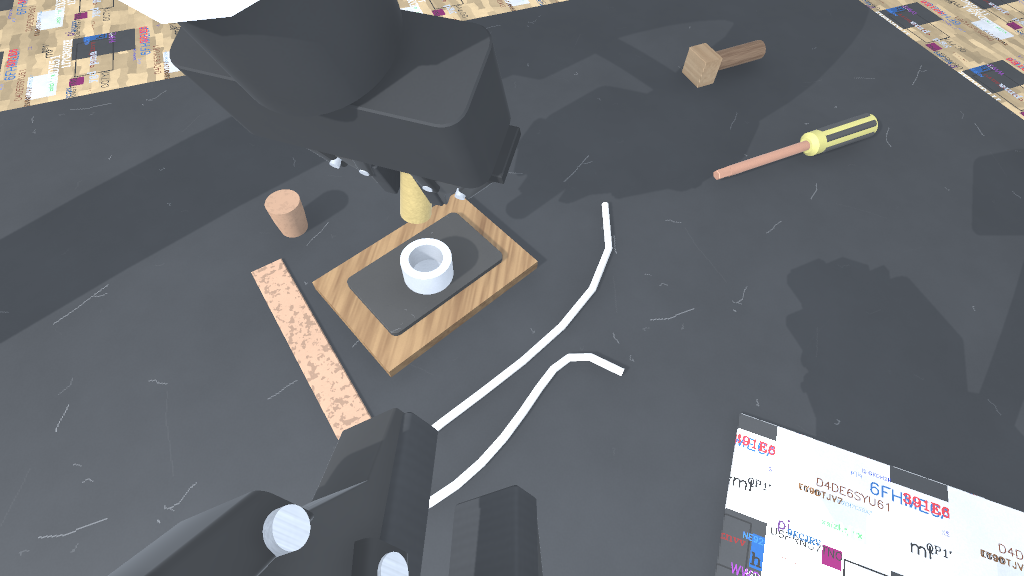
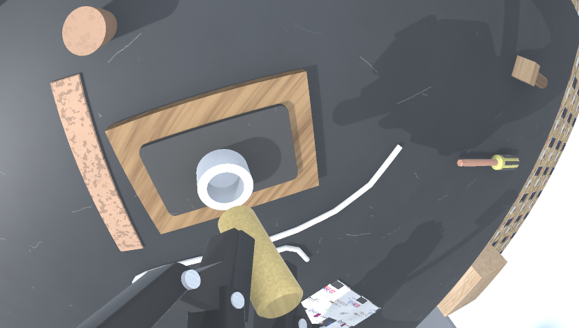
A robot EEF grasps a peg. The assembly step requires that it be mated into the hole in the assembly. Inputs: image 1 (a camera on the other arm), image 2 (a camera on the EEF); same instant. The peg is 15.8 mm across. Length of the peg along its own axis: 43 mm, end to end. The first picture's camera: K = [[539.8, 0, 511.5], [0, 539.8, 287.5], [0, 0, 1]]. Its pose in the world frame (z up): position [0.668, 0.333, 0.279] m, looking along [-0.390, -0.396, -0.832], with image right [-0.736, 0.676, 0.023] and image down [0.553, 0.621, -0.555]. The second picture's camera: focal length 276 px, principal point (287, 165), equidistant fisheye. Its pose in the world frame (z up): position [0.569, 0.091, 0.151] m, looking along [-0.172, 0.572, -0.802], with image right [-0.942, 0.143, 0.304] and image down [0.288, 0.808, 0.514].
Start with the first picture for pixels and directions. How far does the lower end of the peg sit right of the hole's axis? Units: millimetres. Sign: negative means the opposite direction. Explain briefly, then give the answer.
Tip at (415, 214), hole at (425, 258)
Gap along the axis ≈ 29.6 mm
Pushed straight in, it lands at (422, 250)
Its miss has a component of 1.9 px left
Scale that way ≈ 1.82 px/mm
Offset = 1.9 / 1.82 = 1.0 mm
Answer: -1.0

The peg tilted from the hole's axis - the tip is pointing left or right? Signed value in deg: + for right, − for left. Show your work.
Tip at (415, 214)
10 mm back along its center line: (416, 200)
If it were straight, that would be at (413, 201)
The difference has a component of 3.0 px right
At about 2.04 px/mm, that's 3.0 / 2.04 = 1.5 mm
Its rear end leans asin(1.5 / 10) = 9° that way, so its tip points left
Answer: -9

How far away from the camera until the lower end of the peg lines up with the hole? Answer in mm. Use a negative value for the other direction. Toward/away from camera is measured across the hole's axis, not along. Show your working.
The first picture: tip at (415, 214), hole at (425, 258)
The second picture: tip at (235, 219), hole at (225, 188)
Let g be the gap along the axis, d the offset away from the first picture's camera, and s the offset to the right in the first picture
s ≈ -1.0 mm
In the first picture it looks 22.7 mm out along the axis: 0.61 g + 0.79 d = 22.7
In the second picture it looks 12.9 mm out along the axis: 0.59 g - 0.74 d + 0.31 s = 12.9
Solving: g = 29.7 mm, d = 5.8 mm
Answer: -5.8
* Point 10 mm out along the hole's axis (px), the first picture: (423, 247)
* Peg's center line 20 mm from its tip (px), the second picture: (253, 254)
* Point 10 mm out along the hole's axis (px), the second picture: (228, 200)
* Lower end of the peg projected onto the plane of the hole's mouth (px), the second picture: (226, 178)
